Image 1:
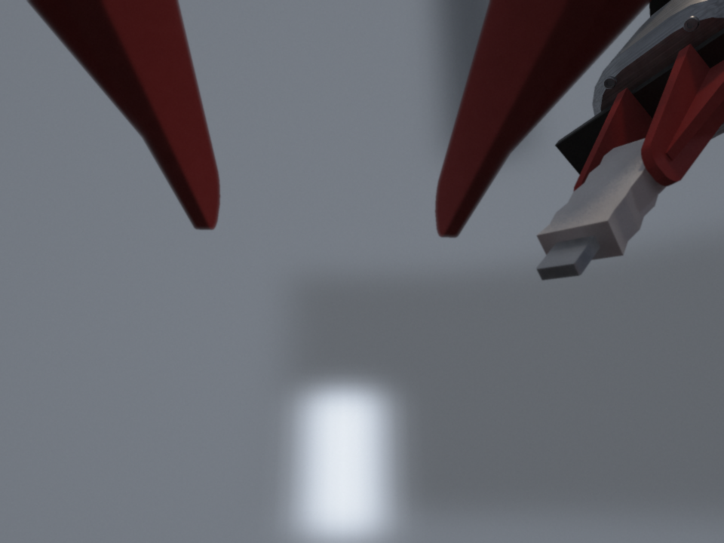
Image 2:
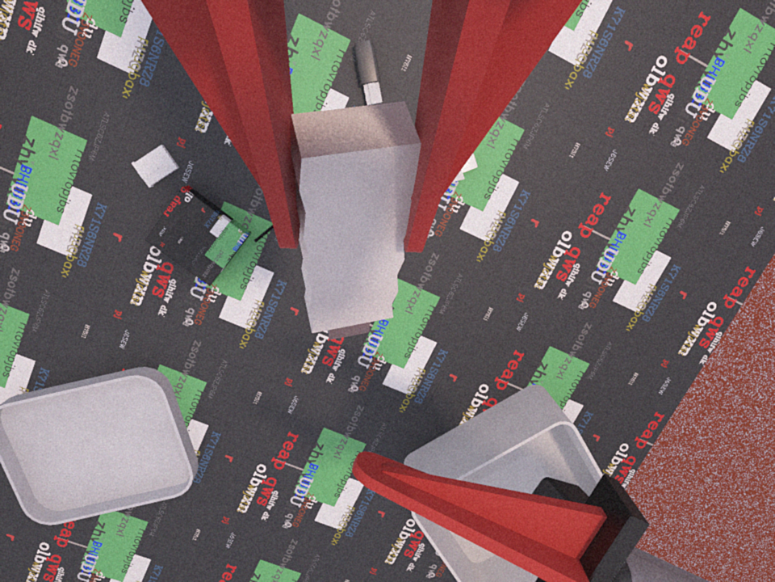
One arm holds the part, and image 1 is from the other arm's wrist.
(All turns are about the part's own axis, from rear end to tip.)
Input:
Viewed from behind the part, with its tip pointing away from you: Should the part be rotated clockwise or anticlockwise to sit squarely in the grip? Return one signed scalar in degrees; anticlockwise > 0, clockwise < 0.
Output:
-14
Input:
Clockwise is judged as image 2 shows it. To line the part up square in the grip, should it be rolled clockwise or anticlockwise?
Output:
clockwise
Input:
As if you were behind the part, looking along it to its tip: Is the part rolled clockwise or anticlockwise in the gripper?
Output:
anticlockwise
